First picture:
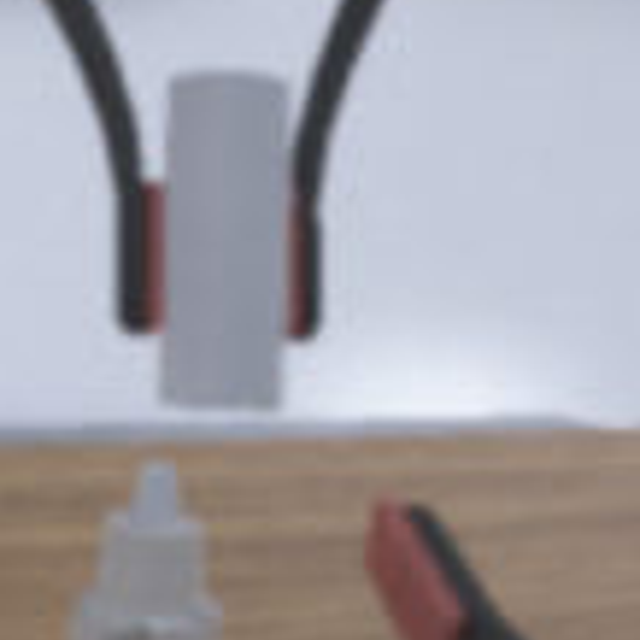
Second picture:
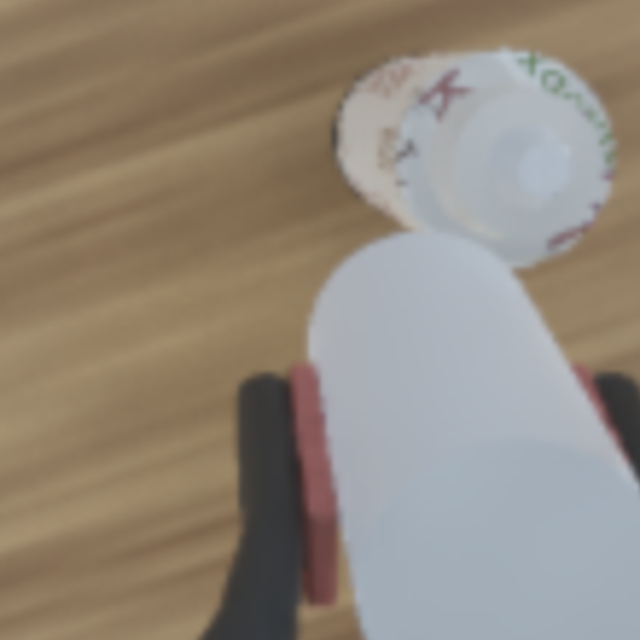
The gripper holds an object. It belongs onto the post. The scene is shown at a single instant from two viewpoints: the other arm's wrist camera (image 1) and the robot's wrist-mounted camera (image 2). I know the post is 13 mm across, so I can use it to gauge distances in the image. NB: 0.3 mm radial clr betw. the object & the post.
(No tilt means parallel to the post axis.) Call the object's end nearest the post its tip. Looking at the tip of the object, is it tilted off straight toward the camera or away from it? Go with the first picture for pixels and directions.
Toward
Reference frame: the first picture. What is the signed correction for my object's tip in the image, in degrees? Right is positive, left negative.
-2°
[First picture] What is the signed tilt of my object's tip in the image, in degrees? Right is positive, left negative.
2°
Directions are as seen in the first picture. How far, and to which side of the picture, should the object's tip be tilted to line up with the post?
2° to the left
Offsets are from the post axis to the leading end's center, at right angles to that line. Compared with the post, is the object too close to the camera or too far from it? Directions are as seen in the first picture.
Too far
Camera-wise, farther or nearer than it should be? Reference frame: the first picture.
Farther
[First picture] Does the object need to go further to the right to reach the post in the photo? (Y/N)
N
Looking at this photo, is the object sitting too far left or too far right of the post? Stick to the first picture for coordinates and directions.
It's sitting too far right.
